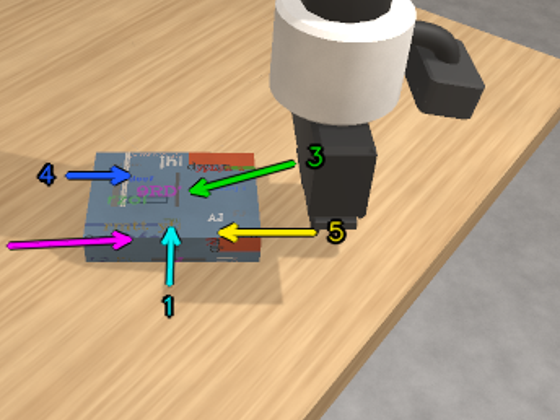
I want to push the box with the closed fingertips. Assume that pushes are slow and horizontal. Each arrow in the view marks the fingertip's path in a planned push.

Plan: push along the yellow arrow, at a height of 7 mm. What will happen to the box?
It slides, and turns clockwise by about 5° (seen from above).

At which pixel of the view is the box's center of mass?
(174, 204)

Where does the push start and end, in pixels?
From (313, 232) to (221, 232)
